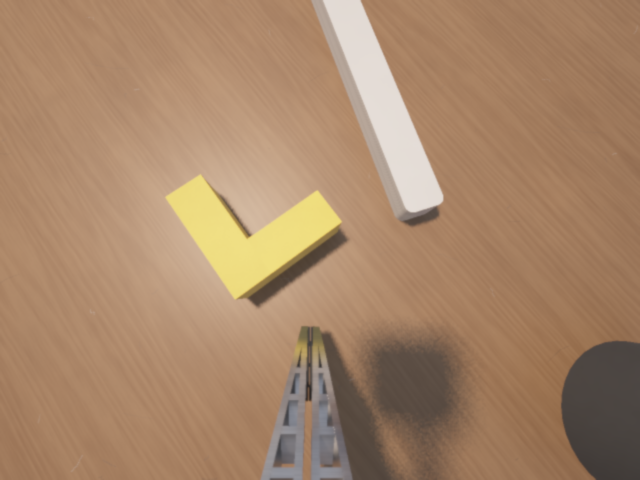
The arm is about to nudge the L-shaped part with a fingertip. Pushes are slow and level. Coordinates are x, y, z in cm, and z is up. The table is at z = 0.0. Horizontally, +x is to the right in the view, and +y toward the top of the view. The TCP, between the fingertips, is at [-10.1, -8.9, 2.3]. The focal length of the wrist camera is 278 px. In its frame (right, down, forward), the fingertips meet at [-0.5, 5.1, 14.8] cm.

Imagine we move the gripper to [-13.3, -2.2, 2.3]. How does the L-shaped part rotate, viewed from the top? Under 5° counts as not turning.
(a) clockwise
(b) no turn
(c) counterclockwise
c

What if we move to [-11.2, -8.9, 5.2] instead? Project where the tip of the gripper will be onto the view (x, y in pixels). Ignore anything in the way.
[285, 346]
